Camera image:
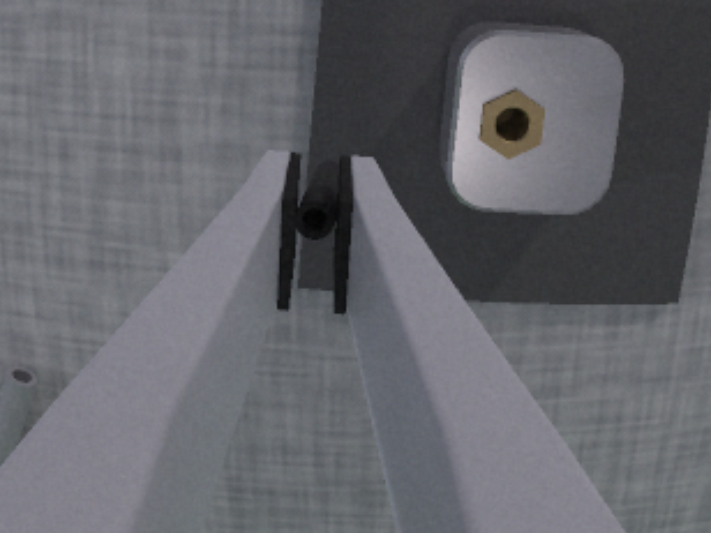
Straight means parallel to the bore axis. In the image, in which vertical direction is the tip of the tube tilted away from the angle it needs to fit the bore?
Down
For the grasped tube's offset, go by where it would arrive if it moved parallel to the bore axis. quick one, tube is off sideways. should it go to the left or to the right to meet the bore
to the right
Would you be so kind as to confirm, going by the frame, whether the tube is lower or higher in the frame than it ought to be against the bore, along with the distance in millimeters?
Lower, 3.1 mm
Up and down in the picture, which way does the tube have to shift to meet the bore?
Up
